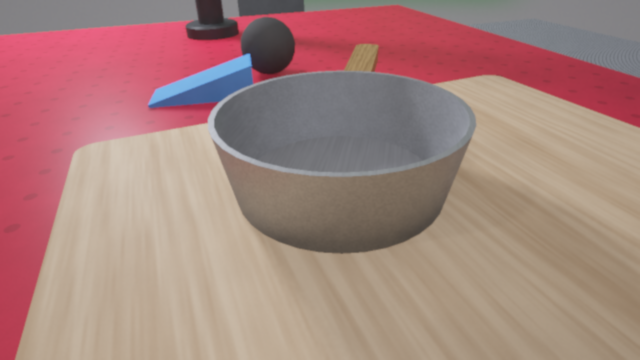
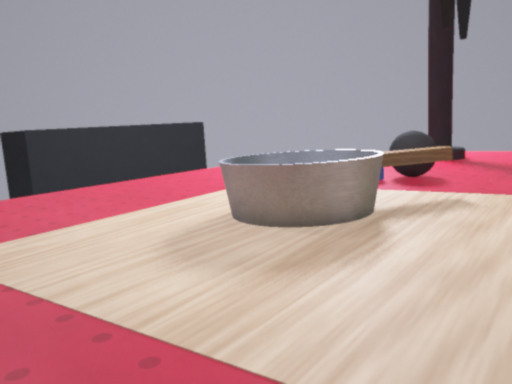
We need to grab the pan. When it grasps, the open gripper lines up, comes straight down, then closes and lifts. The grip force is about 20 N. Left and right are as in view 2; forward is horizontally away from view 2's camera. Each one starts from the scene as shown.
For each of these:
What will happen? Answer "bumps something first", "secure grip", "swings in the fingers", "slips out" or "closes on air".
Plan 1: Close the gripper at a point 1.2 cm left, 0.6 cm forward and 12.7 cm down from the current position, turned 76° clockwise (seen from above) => slips out
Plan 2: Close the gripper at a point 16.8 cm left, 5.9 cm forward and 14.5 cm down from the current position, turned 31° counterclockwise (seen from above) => bumps something first
